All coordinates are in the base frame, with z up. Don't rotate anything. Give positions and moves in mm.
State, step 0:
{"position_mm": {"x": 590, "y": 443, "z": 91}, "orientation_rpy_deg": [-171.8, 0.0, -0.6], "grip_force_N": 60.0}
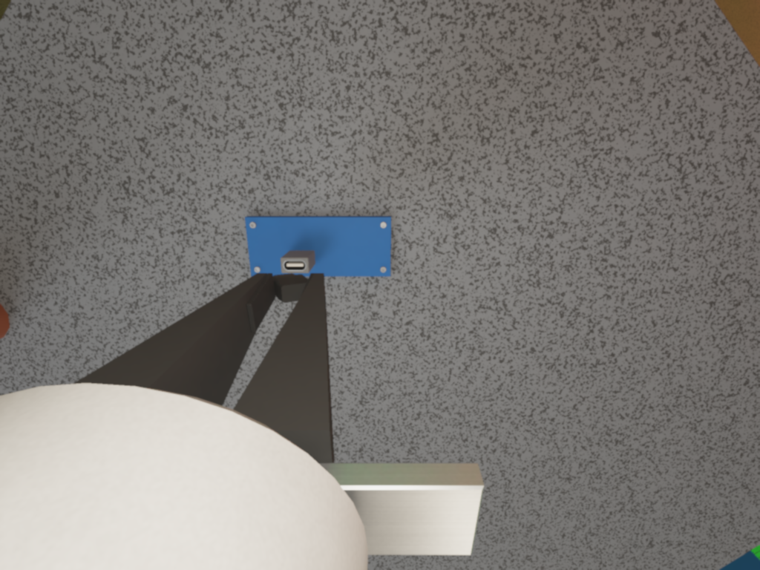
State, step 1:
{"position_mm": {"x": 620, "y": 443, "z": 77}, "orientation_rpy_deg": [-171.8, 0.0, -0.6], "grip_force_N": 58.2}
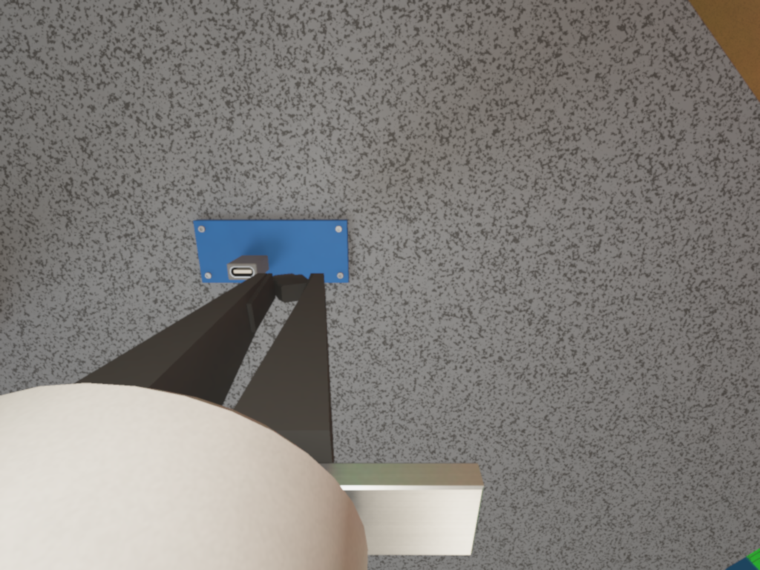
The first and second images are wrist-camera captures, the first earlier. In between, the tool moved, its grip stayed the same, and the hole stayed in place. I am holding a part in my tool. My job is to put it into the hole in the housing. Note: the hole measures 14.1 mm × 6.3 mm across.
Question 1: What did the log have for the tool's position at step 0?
{"x": 590, "y": 443, "z": 91}
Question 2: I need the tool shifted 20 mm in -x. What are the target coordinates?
{"x": 600, "y": 443, "z": 77}
